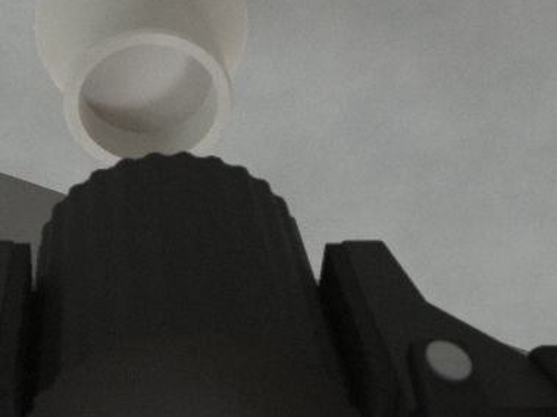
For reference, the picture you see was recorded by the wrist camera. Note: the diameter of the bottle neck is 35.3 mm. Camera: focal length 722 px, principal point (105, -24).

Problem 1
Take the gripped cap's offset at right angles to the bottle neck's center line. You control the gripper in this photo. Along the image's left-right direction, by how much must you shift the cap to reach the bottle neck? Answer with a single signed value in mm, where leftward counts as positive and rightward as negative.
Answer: +1.0 mm
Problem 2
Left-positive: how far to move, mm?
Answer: 1.0 mm
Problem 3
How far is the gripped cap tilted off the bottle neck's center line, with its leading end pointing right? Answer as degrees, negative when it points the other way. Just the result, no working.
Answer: 0
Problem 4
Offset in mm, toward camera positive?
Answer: -1.6 mm
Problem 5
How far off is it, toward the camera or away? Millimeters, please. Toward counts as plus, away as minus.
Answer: -1.6 mm
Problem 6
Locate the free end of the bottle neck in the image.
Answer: (148, 105)
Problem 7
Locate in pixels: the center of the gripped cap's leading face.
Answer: (168, 257)
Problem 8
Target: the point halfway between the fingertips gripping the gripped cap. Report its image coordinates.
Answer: (174, 298)
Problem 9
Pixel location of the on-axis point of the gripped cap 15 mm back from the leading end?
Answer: (177, 340)
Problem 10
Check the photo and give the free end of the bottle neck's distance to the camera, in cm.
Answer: 15.2 cm
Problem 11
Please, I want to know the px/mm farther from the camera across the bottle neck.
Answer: 4.1
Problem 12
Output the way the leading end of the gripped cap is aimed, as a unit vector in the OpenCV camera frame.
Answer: [0.00, -0.41, 0.91]
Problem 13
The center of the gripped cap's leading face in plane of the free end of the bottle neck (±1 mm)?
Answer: No
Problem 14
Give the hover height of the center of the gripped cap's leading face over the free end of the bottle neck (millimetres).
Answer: 39.6
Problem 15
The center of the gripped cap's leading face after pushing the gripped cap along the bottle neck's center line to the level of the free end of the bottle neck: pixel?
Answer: (153, 111)
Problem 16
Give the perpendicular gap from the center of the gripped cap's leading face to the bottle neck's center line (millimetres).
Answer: 1.9
